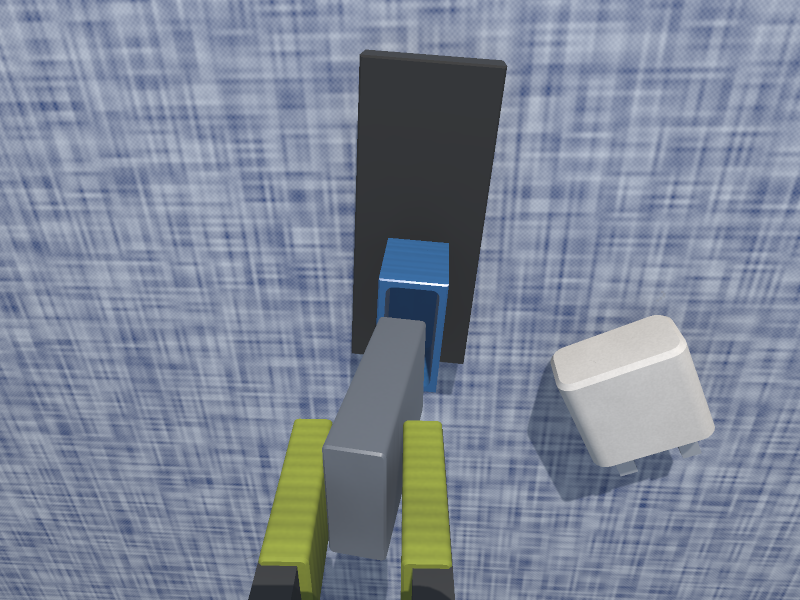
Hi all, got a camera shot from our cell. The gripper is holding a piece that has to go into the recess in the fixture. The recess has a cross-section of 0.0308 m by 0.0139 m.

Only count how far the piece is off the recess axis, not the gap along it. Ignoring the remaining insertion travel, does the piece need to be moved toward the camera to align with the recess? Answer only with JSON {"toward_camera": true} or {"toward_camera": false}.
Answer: {"toward_camera": true}
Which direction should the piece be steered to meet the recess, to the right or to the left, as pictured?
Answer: It should be steered to the right.
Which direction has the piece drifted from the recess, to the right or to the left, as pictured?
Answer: It has drifted to the left.
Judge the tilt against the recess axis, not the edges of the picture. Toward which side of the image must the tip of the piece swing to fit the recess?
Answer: Left
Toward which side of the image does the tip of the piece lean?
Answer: Right
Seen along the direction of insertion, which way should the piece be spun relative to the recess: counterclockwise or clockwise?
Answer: It should be spun clockwise.
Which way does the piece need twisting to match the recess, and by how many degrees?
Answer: Clockwise, 3°
